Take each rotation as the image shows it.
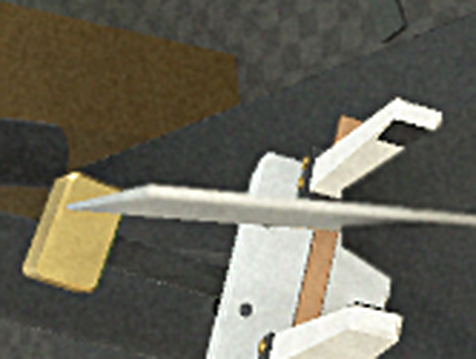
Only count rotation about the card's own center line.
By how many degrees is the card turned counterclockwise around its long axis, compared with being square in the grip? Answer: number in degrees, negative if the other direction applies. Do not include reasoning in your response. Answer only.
-5
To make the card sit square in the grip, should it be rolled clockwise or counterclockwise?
counterclockwise
